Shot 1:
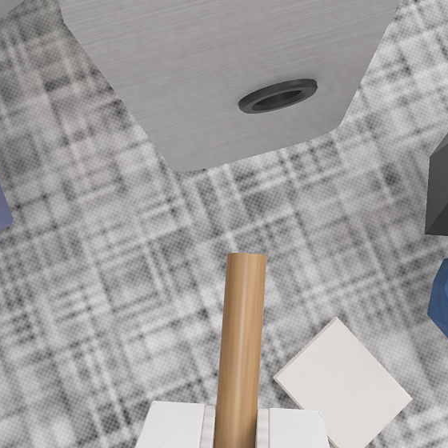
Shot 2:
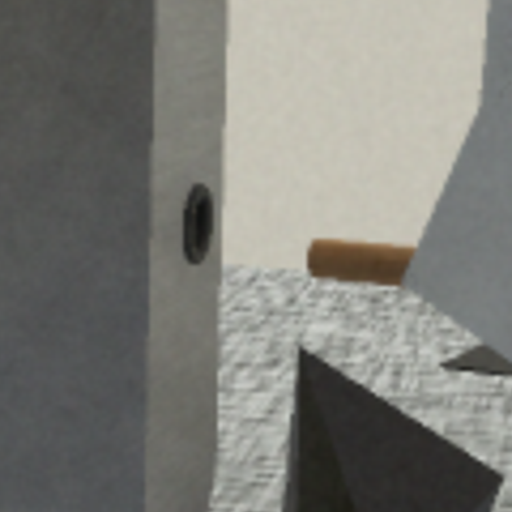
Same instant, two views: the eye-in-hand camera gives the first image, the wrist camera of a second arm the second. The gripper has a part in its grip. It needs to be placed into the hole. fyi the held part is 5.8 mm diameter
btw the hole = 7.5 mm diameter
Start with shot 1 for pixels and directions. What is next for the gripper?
Swing the part's tail end 19° right and 4° away from the camera, pivoting on its tip. Shift the part 10.8 mm right and 1.2 mm towards the camera. Then slide it straight in.
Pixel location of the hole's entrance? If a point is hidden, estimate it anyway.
x=279, y=100
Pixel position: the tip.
x=247, y=255
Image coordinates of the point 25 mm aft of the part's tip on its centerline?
x=234, y=435
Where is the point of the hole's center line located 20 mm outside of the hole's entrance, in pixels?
x=316, y=228
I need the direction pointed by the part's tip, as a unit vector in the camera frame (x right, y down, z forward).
[0.06, -0.97, 0.24]
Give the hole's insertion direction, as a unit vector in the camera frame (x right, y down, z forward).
[-0.27, -0.95, 0.18]
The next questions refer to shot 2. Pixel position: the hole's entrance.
x=202, y=224
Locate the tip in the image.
x=317, y=258
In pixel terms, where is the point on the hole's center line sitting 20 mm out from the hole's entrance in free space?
x=330, y=234
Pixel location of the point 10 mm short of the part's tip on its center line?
x=377, y=263
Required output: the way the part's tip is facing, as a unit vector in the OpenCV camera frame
[-0.79, -0.04, 0.61]
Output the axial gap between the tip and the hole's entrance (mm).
20.9 mm
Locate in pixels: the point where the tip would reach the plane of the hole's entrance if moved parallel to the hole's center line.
x=179, y=246
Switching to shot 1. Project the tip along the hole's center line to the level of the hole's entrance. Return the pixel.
x=211, y=121
